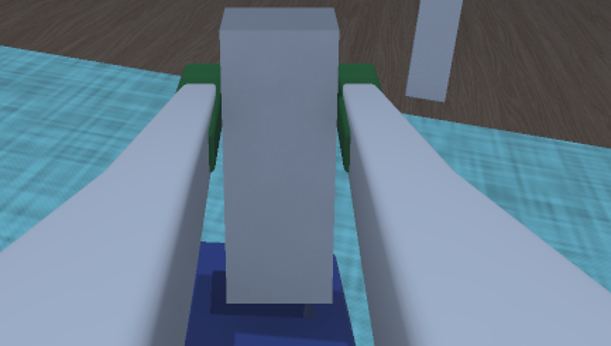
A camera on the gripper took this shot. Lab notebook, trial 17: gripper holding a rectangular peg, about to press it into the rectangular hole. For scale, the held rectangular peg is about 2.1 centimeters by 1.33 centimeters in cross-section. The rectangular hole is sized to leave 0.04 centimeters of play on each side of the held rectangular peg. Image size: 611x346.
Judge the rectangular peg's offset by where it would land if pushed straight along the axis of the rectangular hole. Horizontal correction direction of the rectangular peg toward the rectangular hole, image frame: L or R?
L
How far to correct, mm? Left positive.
3 mm
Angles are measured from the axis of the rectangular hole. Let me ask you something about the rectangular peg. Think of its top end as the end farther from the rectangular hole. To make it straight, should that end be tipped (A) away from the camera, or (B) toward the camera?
A
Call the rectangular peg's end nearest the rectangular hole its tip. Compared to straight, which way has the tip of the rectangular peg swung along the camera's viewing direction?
Away from the camera
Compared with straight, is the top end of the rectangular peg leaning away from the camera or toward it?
Toward
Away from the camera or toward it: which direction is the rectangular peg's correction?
Away from the camera.
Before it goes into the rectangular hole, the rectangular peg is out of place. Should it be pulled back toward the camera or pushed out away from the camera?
Pushed out
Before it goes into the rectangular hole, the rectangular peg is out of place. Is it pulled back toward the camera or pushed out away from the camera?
Pulled back
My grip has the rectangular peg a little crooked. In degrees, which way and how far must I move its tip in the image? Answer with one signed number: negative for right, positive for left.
6°
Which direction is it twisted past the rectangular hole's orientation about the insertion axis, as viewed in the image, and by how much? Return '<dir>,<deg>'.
clockwise,4
